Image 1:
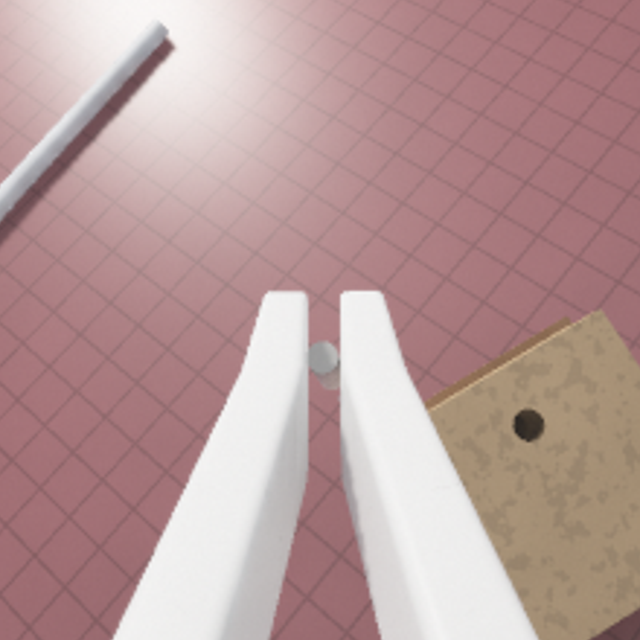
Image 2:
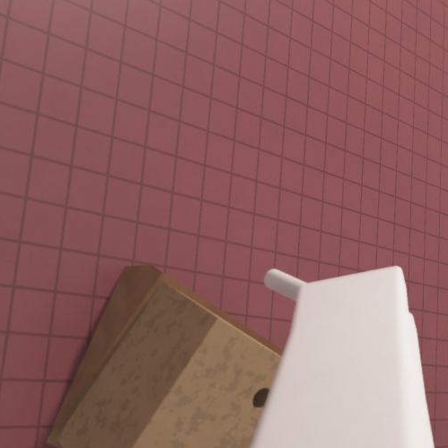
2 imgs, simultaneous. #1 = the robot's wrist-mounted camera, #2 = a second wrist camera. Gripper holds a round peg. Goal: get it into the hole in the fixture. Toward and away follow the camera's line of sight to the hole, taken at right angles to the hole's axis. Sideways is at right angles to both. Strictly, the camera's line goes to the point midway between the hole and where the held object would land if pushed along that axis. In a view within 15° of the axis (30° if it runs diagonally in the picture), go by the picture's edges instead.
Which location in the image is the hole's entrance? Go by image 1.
(528,425)
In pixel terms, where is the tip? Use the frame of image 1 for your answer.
(332,377)
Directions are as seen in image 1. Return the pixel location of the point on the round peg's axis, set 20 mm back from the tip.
(327,367)
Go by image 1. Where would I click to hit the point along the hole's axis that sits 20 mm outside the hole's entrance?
(552,422)
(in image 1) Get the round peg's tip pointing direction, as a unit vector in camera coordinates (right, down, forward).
[0.07, 0.22, 0.97]
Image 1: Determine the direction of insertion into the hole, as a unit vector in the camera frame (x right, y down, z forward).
[0.03, 0.22, 0.97]
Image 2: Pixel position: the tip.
(272,278)
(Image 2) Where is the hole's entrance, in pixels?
(262,398)
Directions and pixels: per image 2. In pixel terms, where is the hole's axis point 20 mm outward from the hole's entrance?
(307,433)
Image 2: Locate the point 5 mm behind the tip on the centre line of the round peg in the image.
(284,284)
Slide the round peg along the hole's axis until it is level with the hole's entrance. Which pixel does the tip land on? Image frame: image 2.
(246,265)
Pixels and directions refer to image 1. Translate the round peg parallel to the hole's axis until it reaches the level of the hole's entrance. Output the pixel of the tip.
(331,381)
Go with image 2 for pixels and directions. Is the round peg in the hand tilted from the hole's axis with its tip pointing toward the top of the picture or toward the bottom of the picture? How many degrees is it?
down, 1°
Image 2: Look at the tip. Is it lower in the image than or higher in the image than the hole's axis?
higher
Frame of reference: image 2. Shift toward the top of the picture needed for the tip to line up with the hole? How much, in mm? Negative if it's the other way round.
-25
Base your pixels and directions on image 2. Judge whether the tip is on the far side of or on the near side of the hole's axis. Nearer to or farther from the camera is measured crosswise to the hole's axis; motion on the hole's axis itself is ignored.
near side
